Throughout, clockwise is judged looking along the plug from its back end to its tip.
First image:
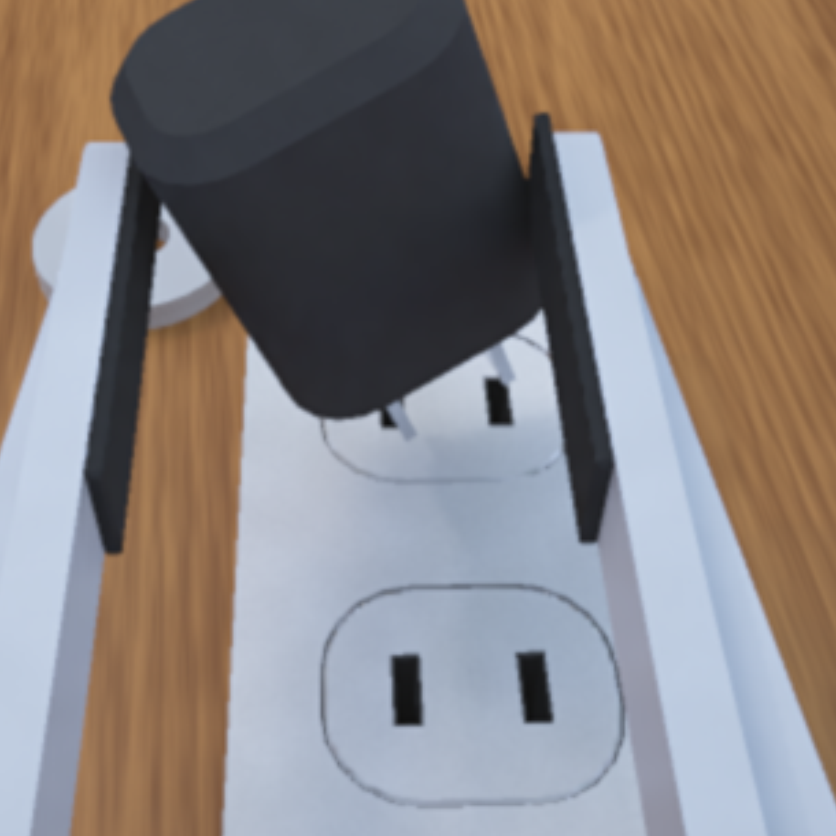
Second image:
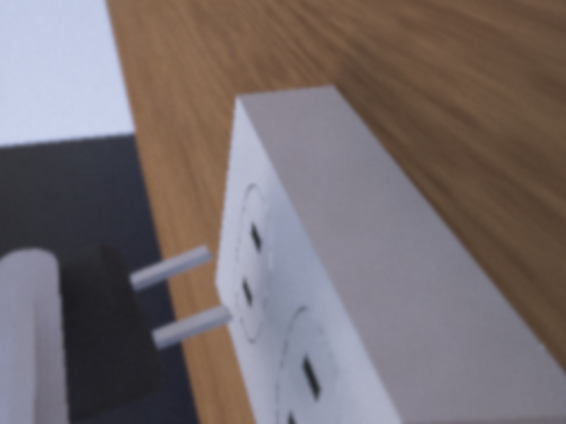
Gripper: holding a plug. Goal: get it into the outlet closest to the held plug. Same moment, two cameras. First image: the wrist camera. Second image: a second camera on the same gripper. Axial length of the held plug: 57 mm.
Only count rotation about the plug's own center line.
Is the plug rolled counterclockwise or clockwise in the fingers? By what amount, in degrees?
Counterclockwise, 22°

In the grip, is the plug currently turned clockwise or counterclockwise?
Counterclockwise
